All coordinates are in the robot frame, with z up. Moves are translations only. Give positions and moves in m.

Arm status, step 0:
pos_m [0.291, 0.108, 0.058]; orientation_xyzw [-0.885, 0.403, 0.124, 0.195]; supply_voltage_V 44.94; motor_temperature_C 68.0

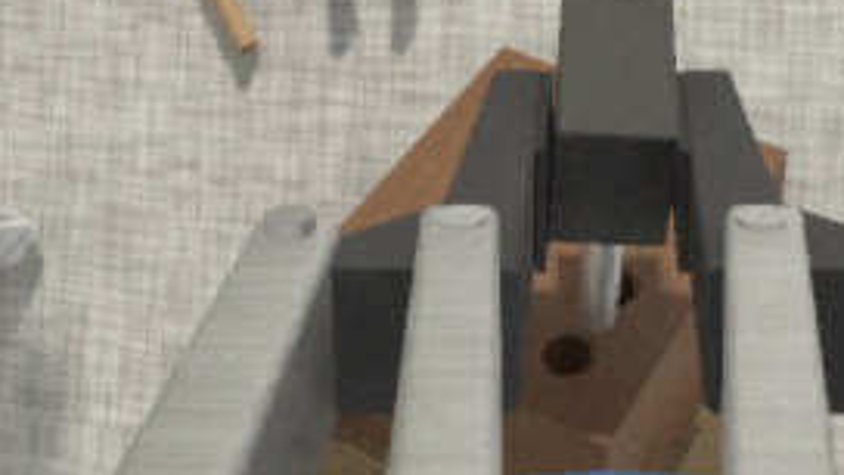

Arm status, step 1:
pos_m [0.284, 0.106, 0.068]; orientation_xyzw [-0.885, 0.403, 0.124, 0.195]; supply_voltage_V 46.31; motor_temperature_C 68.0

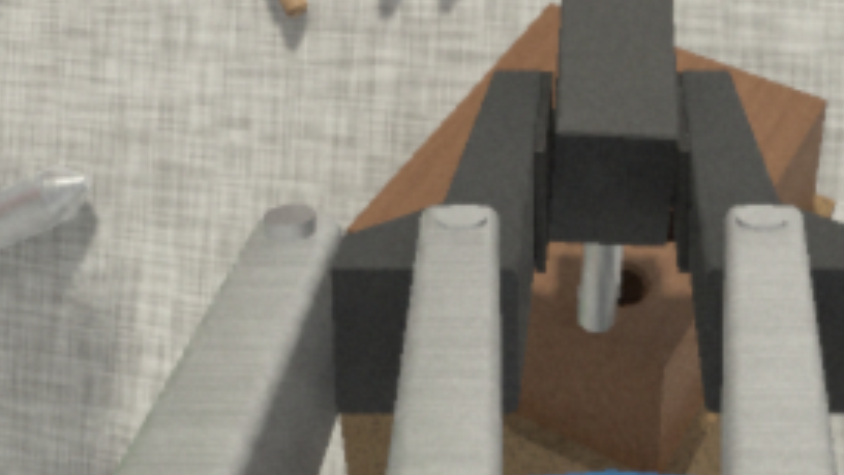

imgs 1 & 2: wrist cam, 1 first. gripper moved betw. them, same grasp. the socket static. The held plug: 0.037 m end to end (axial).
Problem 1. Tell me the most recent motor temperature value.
68.0 C
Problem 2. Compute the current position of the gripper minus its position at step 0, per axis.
[-0.007, -0.002, 0.010]
